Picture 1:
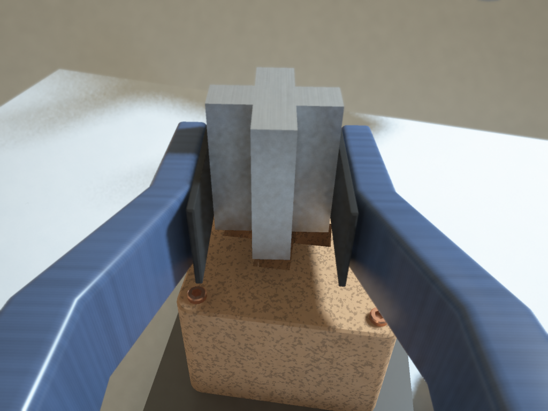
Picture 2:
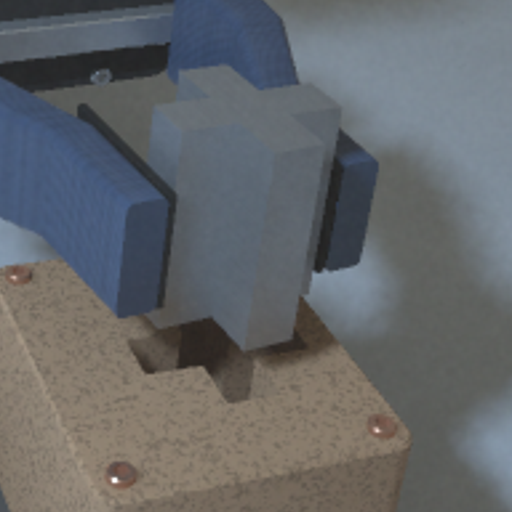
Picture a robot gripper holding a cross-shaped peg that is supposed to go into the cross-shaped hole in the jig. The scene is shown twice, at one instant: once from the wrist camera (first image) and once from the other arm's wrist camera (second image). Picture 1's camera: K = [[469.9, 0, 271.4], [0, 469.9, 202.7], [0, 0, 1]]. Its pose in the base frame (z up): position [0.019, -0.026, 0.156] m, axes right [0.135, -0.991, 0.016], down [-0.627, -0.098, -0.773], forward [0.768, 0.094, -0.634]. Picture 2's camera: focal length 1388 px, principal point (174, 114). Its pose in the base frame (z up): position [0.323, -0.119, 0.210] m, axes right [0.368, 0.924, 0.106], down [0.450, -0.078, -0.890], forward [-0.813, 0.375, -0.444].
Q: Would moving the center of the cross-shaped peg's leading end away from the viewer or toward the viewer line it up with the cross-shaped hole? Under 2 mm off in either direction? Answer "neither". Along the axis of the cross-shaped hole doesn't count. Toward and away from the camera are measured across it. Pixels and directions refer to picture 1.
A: Away
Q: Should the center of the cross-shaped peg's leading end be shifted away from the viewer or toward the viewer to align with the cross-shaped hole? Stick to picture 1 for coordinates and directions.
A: Away
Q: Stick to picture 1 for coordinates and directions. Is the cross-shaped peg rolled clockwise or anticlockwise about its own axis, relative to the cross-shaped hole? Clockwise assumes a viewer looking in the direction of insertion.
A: Anticlockwise
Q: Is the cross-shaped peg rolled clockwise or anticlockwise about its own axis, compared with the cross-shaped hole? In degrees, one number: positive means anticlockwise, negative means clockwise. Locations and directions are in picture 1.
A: +7
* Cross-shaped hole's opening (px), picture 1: (278, 229)
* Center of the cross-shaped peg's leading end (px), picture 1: (272, 219)
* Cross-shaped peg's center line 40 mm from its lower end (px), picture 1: (274, 99)
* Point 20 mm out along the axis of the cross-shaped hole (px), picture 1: (280, 179)
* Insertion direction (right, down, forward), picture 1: [-0.02, 0.77, 0.63]
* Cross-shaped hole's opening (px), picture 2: (218, 344)
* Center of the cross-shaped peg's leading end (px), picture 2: (221, 296)
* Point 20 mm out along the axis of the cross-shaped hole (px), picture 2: (231, 256)
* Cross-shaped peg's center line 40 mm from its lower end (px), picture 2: (248, 111)
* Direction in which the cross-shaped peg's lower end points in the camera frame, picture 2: [-0.11, 0.89, 0.44]
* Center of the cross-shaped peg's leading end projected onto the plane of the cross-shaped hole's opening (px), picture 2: (216, 330)
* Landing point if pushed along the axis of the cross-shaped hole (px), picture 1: (271, 238)
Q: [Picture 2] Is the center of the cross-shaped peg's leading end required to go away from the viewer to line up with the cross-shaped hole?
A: No
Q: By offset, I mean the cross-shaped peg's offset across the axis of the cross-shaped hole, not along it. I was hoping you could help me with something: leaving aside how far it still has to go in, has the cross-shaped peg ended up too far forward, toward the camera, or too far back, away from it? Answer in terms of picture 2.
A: back
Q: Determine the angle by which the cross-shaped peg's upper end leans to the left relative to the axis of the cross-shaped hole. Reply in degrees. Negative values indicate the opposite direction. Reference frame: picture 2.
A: 0
